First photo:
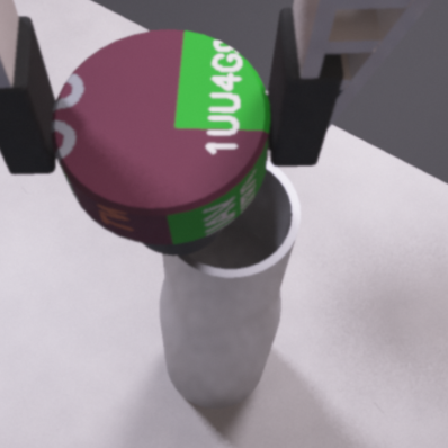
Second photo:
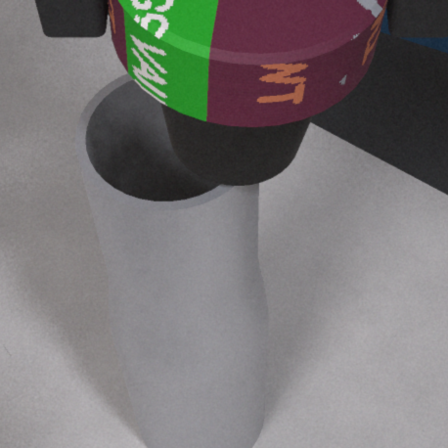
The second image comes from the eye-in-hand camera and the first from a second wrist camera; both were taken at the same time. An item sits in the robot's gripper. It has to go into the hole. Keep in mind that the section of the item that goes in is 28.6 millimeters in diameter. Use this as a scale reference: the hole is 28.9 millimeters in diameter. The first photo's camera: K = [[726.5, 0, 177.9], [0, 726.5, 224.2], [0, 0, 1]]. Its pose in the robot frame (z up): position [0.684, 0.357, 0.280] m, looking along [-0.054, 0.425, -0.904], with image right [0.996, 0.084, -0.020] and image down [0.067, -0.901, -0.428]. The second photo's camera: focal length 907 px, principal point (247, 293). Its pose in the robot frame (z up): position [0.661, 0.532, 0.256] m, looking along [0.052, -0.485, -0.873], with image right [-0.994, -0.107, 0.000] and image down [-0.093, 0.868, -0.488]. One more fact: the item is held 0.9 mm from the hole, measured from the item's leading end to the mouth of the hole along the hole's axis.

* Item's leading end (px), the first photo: (177, 209)
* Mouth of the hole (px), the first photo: (229, 210)
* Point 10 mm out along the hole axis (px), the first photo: (231, 190)
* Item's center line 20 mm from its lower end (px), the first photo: (168, 165)
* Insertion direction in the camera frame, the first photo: [0.02, 0.43, 0.90]
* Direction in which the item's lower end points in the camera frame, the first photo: [0.08, 0.42, 0.90]
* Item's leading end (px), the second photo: (235, 132)
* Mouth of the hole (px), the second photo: (167, 134)
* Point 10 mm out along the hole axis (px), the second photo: (163, 95)
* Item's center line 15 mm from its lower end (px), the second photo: (240, 72)
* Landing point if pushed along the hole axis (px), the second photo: (235, 135)
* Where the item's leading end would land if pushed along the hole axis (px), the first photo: (177, 211)

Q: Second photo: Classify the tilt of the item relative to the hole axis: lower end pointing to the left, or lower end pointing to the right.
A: Left

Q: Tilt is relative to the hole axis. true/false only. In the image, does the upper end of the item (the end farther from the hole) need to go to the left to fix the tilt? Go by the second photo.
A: true

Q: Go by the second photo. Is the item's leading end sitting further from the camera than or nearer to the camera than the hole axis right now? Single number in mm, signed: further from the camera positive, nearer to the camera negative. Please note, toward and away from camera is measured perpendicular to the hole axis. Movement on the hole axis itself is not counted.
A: -1.3

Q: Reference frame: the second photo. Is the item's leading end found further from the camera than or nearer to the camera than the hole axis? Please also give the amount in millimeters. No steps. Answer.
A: 1.3 mm nearer

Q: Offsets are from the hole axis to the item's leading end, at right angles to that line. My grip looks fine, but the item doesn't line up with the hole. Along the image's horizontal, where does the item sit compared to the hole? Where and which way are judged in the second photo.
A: To the right of it.

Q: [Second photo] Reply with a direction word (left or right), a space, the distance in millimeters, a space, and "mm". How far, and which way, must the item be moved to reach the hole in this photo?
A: left 11.8 mm
